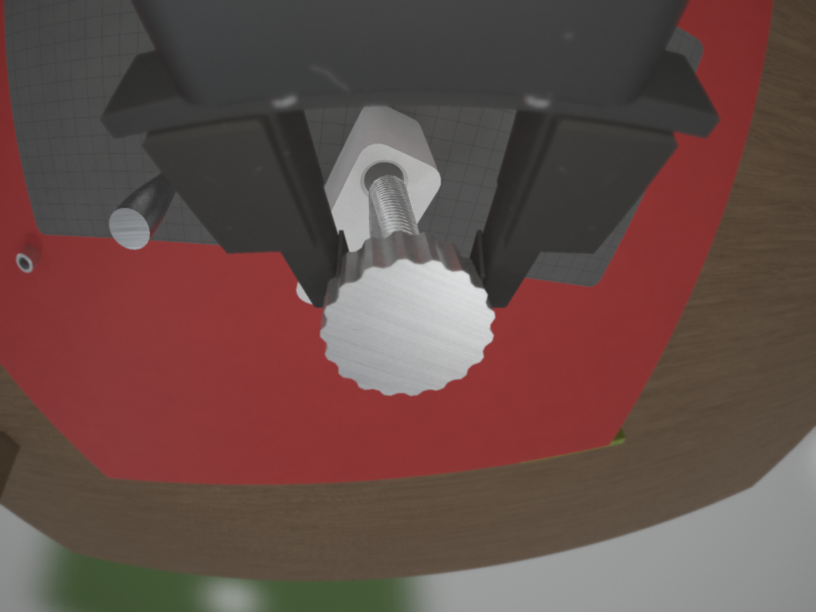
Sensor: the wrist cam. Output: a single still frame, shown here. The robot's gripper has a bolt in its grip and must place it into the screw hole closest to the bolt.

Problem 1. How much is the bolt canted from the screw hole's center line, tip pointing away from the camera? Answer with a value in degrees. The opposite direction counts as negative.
5

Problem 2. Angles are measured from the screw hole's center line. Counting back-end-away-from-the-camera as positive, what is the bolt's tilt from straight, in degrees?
-5 degrees
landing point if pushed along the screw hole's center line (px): [387, 186]
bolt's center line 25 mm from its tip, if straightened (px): [390, 217]
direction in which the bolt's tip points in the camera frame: [-0.10, -0.59, 0.80]
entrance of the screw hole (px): [384, 181]
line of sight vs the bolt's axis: 20°
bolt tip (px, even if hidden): [388, 193]
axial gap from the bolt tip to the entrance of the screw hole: 8.6 mm
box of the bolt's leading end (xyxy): [370, 176, 406, 209]

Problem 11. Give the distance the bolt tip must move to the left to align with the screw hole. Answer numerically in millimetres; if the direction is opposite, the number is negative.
1.4

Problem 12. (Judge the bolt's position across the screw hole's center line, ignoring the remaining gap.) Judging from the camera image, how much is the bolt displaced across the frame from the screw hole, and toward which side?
1.4 mm toward the right

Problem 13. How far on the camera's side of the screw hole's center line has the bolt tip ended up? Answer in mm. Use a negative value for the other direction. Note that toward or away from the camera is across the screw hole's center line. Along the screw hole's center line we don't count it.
-2.6

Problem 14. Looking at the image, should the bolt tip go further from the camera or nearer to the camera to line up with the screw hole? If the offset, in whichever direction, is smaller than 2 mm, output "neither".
nearer
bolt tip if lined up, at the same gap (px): [384, 188]
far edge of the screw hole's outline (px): [386, 199]
